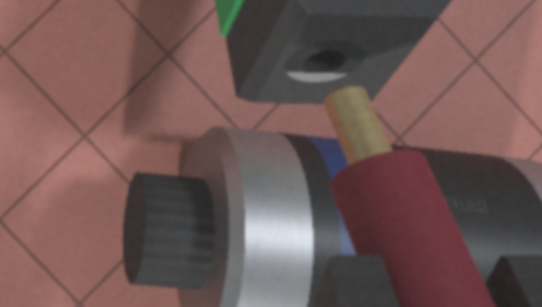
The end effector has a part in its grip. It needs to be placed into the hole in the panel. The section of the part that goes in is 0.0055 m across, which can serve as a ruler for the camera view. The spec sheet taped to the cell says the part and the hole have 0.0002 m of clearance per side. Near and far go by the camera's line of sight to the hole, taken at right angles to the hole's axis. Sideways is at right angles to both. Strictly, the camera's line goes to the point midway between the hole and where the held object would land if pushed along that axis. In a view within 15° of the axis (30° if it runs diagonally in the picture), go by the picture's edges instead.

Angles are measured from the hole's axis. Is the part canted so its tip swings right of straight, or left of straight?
Left
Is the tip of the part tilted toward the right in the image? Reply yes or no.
no
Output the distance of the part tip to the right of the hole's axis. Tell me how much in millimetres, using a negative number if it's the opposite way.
1.2
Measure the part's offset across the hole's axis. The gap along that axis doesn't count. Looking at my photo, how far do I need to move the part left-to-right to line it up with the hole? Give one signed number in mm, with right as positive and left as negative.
-1.2 mm
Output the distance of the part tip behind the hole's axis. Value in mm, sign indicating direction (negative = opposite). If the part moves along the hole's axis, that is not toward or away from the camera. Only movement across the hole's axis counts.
-3.0
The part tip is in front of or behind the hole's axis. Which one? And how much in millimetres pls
In front, 3.0 mm
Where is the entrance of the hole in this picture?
[324, 61]
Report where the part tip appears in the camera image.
[342, 92]
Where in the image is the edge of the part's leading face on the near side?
[340, 85]
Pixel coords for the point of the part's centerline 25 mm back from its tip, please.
[427, 291]
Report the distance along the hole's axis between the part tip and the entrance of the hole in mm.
6.4 mm
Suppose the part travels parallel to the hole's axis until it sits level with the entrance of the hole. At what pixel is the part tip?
[330, 49]
